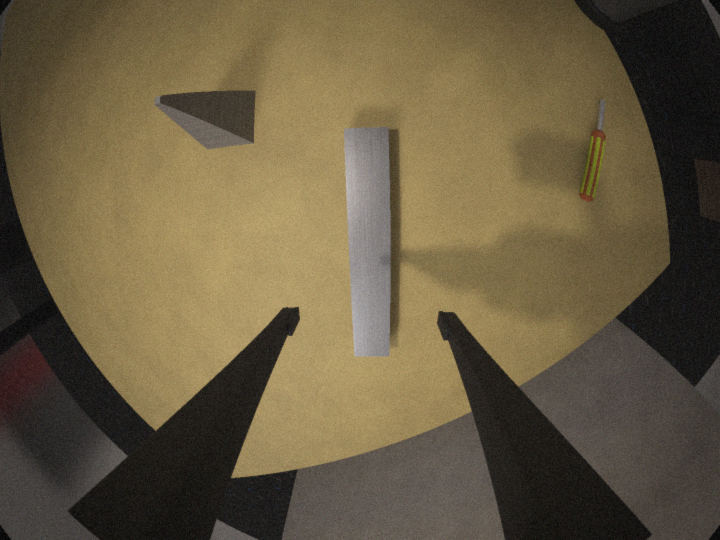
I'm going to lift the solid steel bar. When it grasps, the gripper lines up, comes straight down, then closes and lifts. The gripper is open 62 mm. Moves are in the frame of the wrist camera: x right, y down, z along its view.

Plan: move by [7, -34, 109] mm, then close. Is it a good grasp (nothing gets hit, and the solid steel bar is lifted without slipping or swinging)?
Yes
